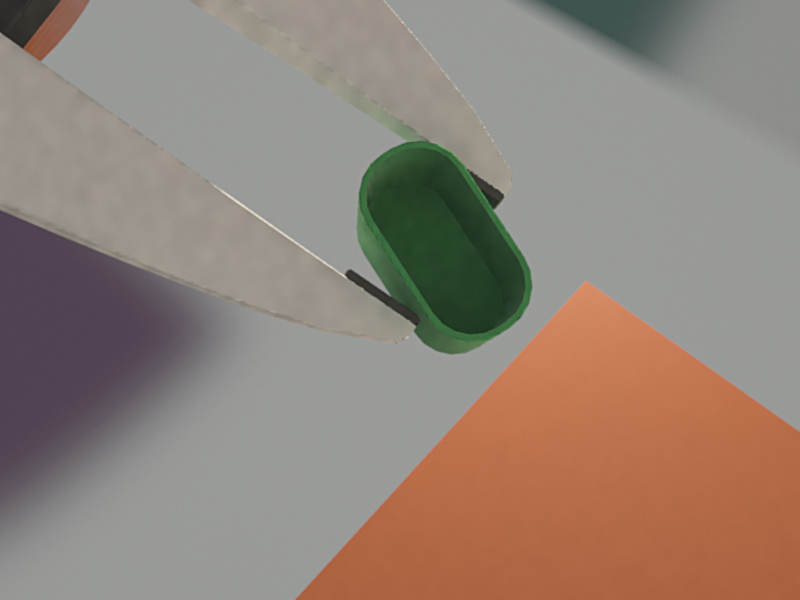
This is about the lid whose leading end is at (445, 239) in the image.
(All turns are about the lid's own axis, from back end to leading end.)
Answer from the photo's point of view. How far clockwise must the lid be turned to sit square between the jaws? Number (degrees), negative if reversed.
-23
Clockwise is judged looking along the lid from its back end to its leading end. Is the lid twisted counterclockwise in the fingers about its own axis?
yes
